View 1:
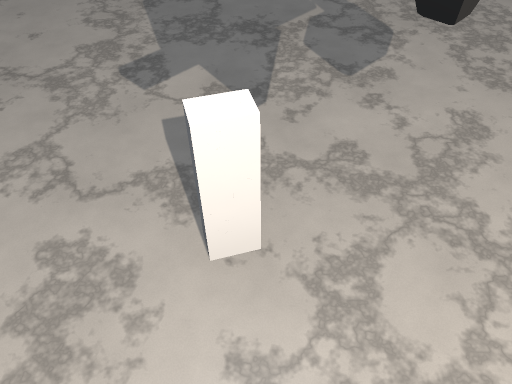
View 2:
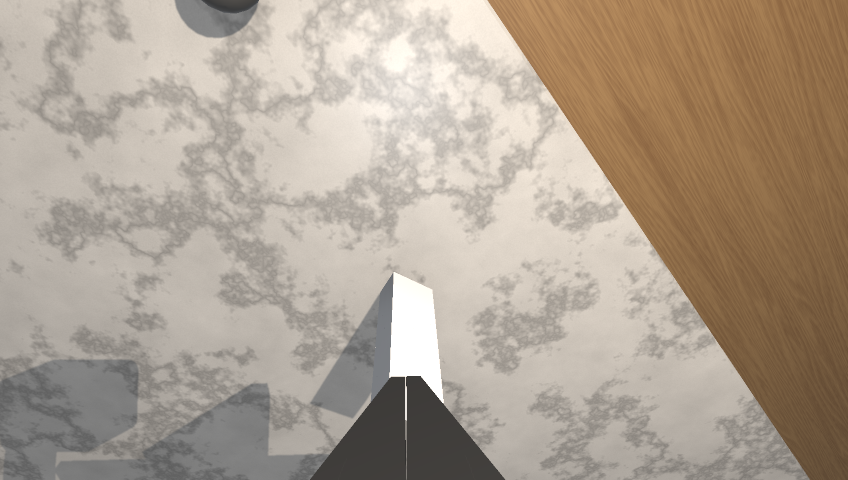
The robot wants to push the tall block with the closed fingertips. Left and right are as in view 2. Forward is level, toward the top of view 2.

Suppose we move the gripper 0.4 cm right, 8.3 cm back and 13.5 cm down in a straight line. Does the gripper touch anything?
Yes.
